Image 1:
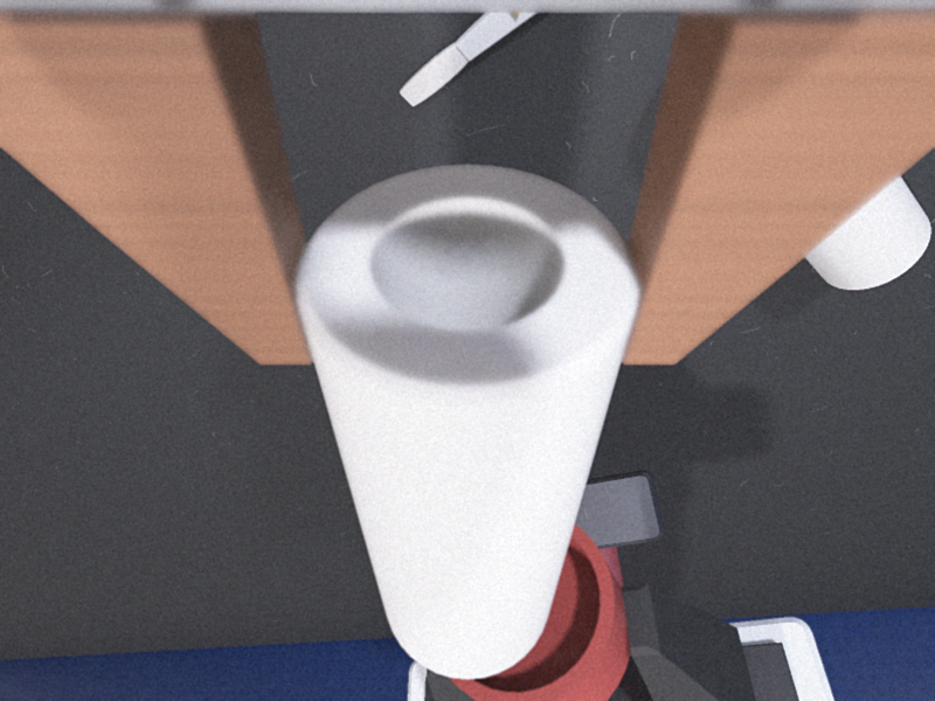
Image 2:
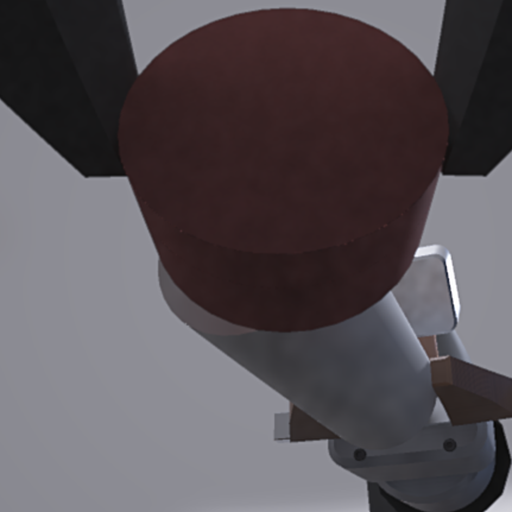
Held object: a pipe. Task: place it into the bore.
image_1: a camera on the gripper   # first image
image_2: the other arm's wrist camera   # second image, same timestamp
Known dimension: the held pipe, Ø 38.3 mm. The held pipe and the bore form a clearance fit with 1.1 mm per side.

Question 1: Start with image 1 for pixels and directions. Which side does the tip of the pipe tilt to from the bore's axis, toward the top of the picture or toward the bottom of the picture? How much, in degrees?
0°

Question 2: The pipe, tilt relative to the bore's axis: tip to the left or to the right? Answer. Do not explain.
Left

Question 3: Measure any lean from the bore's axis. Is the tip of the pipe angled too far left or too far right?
Too far left

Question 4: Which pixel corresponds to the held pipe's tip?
[467, 588]

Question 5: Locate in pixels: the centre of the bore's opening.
[516, 600]

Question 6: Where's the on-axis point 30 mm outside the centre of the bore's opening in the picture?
[474, 553]

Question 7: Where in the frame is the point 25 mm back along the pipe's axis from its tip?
[467, 543]

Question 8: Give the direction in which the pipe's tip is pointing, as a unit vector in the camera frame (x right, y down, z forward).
[0.00, 0.64, 0.77]

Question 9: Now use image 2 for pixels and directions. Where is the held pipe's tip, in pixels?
[244, 240]

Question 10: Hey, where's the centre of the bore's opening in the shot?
[287, 205]

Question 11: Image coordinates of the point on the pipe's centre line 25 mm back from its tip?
[293, 295]

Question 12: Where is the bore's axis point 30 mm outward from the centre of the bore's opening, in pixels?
[291, 285]

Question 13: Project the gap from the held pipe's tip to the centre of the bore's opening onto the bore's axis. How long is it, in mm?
11.7 mm

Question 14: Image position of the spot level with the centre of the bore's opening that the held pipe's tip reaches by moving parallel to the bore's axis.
[238, 205]

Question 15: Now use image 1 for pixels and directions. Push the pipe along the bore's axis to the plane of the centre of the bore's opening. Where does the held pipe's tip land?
[484, 604]

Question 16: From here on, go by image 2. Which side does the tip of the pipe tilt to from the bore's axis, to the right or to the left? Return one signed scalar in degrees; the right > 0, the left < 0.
-20

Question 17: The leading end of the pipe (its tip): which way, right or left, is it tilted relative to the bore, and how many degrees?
Left, 20°
